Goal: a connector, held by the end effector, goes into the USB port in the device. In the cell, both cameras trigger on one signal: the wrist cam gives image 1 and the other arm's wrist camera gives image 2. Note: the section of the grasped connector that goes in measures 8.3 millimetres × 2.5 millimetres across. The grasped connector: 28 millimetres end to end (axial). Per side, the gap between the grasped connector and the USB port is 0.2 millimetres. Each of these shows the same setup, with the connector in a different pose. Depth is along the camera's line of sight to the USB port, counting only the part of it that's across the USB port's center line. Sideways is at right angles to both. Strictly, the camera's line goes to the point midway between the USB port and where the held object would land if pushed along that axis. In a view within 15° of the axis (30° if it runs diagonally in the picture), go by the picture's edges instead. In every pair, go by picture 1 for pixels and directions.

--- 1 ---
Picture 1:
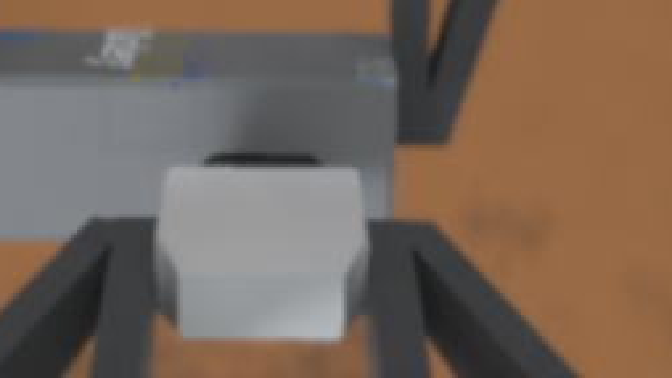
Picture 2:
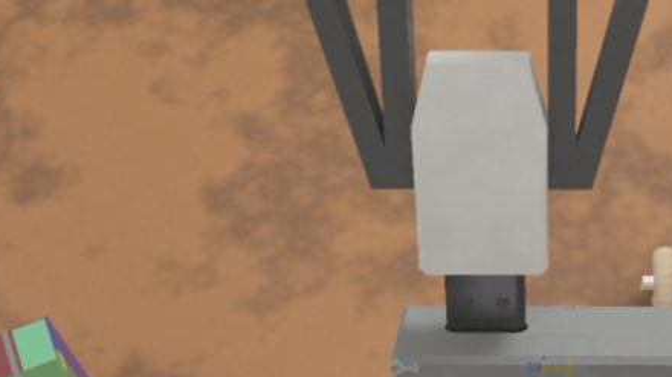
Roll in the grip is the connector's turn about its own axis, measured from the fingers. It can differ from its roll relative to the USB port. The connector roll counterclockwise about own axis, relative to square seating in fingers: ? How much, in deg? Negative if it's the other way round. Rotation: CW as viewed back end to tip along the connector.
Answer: 0.0
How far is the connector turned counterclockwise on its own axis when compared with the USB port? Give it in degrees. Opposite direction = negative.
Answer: 0.0
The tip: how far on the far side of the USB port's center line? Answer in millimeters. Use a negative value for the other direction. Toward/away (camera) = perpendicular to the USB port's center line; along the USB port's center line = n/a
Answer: 0
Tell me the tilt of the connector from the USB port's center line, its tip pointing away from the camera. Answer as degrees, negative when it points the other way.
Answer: 0.0
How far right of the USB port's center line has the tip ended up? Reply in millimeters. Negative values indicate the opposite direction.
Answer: 0
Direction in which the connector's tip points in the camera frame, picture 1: [0.02, -0.28, 0.96]

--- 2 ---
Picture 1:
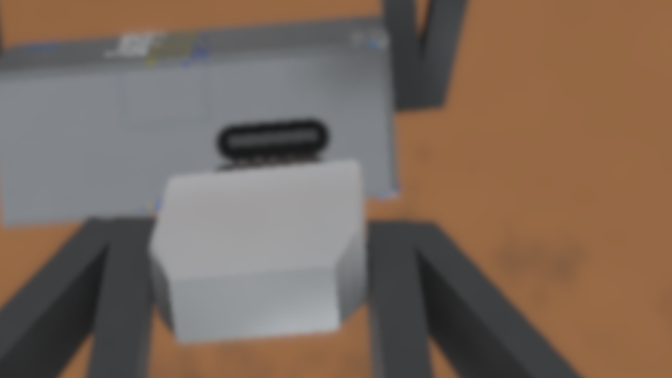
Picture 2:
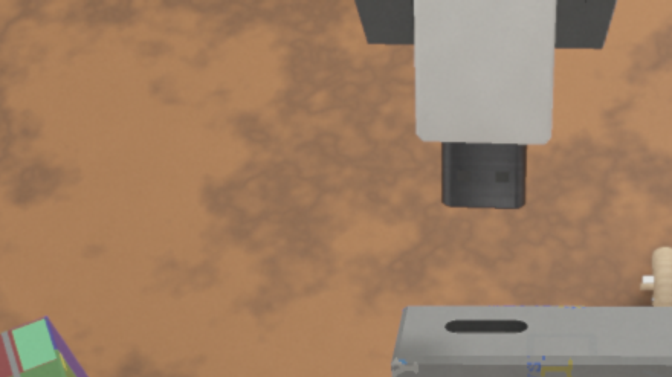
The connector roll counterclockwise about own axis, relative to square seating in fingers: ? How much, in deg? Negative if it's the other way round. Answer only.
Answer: 6.5
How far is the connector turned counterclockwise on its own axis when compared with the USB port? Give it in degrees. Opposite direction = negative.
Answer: 1.1
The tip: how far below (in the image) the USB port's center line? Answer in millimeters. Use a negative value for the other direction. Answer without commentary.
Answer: 0
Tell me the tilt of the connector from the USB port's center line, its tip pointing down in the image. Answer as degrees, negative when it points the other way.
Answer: -3.7
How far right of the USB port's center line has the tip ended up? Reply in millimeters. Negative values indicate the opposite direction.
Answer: 0
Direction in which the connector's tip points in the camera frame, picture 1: [0.05, -0.27, 0.96]

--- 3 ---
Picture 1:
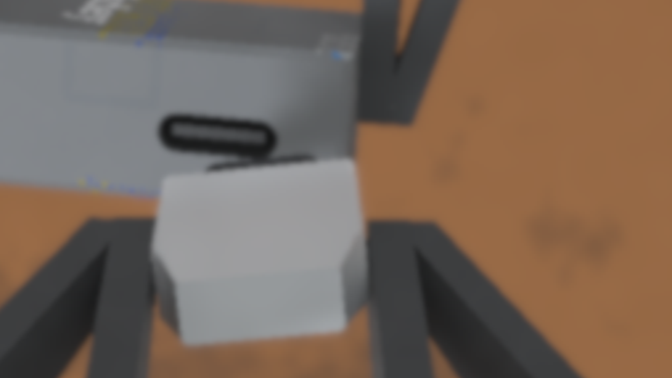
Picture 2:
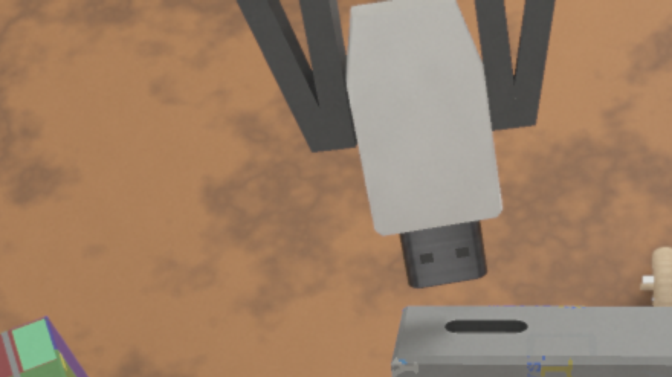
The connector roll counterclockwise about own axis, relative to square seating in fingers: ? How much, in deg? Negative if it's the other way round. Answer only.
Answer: 6.3
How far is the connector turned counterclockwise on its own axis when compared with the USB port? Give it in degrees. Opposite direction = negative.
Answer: 9.6
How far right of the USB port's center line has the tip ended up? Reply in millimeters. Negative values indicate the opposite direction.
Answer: 4
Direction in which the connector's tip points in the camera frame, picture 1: [0.02, -0.28, 0.96]

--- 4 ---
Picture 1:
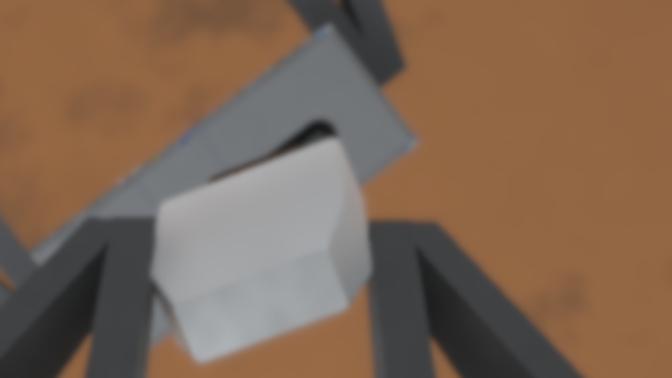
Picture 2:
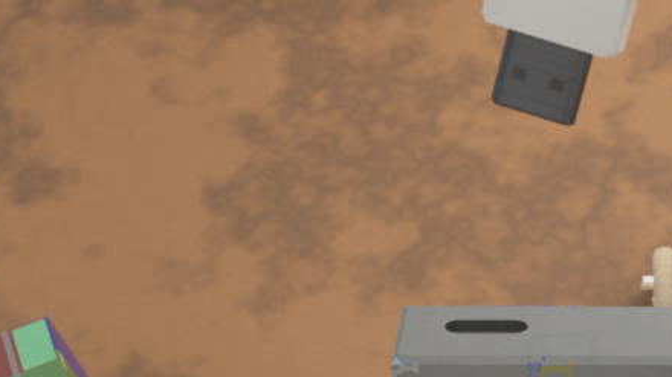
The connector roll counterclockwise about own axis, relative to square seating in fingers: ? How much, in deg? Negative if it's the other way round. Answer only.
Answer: 22.3
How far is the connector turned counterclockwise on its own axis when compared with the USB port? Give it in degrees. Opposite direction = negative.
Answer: -14.7
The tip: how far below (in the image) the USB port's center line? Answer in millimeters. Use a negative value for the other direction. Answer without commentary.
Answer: 2
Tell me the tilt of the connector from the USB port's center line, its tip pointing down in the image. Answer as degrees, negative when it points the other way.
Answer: -16.8
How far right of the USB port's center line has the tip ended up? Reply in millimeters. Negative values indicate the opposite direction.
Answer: -5
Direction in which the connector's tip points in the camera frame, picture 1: [0.02, -0.28, 0.96]

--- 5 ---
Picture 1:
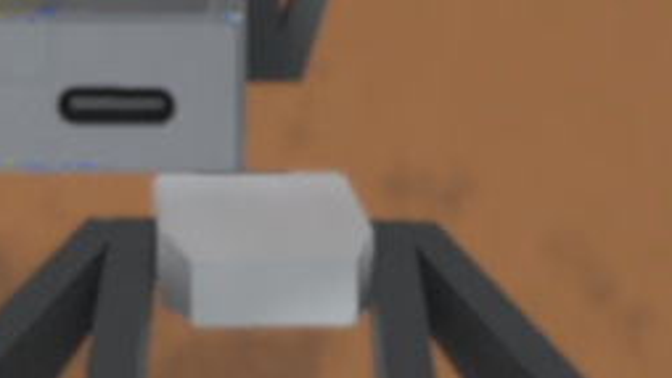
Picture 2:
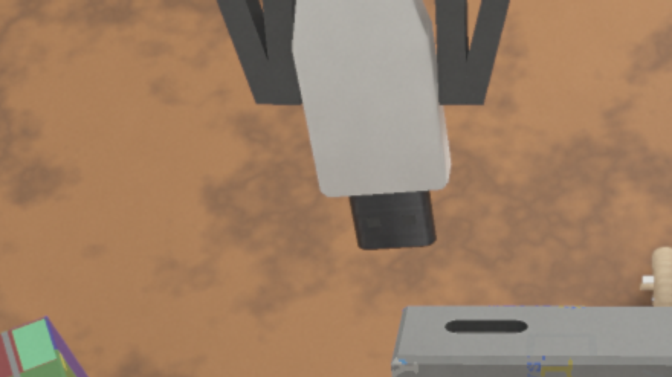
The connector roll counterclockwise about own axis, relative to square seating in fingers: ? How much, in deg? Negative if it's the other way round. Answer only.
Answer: 0.1
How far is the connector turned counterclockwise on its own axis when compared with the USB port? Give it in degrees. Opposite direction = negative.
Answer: 0.0
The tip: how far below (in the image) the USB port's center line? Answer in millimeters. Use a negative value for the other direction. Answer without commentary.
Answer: 4
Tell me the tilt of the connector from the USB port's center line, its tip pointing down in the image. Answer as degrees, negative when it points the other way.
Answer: 3.6
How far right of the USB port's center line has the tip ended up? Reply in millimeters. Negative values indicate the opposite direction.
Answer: 9
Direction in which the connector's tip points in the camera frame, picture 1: [-0.06, -0.22, 0.97]

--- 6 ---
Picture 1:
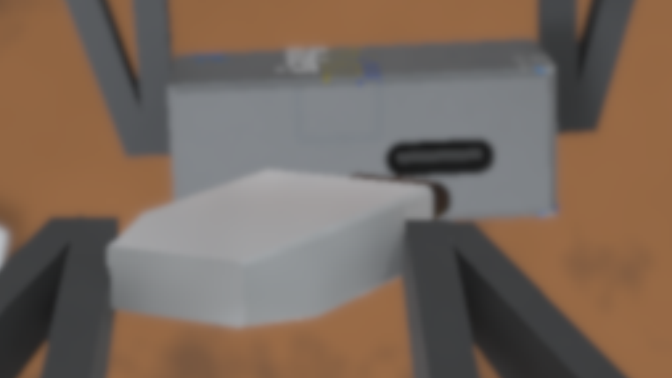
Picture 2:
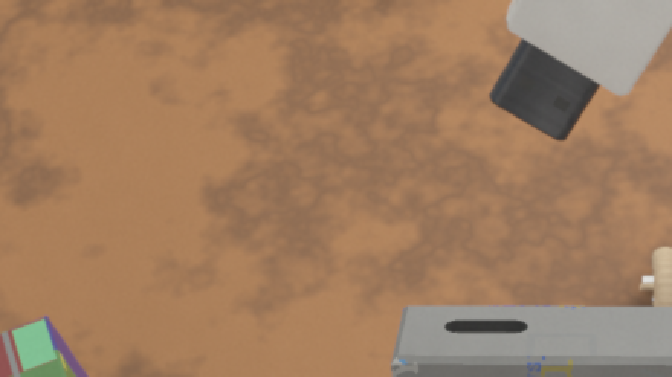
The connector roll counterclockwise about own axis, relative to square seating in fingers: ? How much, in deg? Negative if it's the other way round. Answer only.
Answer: 1.9
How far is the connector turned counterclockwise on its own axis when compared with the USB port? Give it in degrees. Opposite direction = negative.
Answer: -1.4
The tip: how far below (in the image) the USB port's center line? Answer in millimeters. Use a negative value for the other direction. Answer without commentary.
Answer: -2
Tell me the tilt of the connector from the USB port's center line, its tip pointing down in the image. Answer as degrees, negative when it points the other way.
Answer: -0.3
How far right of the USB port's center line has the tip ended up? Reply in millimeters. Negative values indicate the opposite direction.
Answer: -5
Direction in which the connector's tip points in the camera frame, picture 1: [0.53, -0.19, 0.83]
